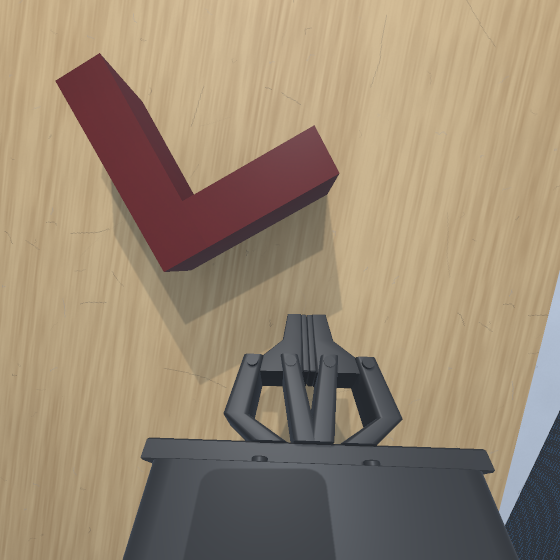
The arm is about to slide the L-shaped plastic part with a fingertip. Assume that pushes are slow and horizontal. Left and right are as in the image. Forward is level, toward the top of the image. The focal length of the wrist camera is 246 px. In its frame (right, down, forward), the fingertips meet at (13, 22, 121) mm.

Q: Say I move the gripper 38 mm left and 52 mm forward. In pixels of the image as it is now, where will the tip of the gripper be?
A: (227, 217)

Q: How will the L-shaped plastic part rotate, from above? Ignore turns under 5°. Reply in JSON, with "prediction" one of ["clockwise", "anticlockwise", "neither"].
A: {"prediction": "neither"}
